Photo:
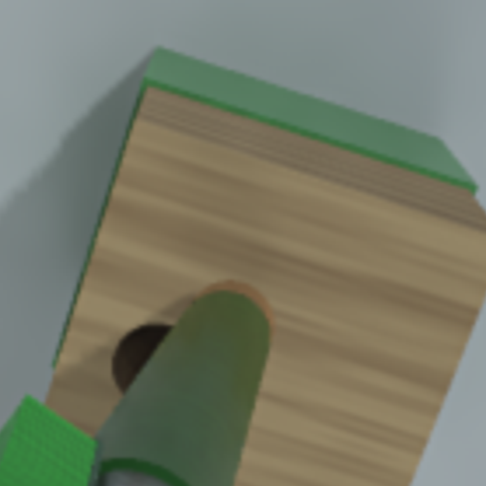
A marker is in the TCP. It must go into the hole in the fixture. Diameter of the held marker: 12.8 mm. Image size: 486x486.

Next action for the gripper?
Tilt the marker's tail end 4 deg right and 7 deg down in the image, pivoting on its leading end. Shift the marker 10.9 mm left and 9.6 mm down in the image. Then slide it straight in.
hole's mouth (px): x=156, y=366
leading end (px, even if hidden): x=230, y=324
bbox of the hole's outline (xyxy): [111, 323, 201, 409]
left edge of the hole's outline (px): x=111, y=365
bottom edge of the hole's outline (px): x=156, y=409
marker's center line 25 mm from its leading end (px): x=218, y=348
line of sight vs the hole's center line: 16 deg
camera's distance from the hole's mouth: 25.9 cm
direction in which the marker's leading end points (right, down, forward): [0.15, -0.17, 0.97]
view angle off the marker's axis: 8 deg
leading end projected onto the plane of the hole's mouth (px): x=230, y=306
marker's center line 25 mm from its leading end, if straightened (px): x=230, y=372
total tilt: 8 deg
